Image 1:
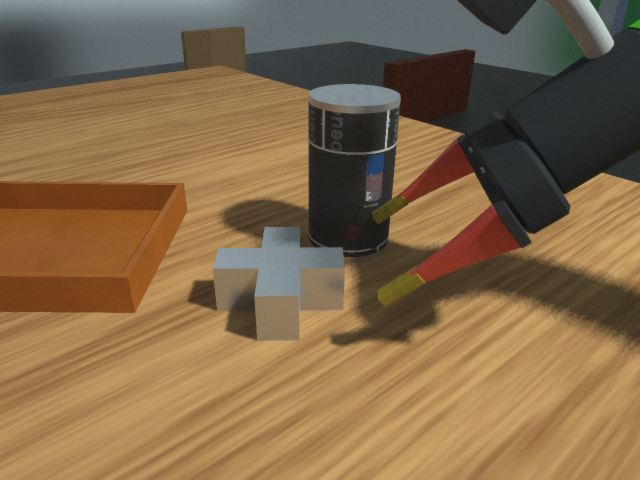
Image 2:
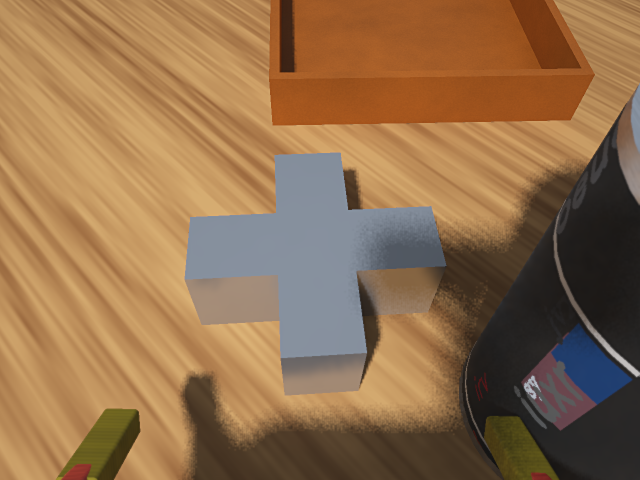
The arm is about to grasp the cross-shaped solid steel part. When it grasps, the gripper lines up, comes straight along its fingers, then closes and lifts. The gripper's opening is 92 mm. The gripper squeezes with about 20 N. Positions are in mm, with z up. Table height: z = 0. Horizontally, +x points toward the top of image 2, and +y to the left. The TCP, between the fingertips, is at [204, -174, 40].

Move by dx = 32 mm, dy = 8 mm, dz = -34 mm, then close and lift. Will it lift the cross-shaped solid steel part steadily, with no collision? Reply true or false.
false

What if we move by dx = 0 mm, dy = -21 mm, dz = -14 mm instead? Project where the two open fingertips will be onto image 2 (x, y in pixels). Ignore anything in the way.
[225, 435] and [543, 441]

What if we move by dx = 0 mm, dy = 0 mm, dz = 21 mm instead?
[116, 394] and [509, 402]

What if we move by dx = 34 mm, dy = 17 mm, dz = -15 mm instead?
[122, 327] and [402, 333]

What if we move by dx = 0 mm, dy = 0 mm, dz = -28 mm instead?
[163, 447] and [458, 453]

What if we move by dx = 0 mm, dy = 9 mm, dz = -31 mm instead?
[138, 449] and [430, 455]
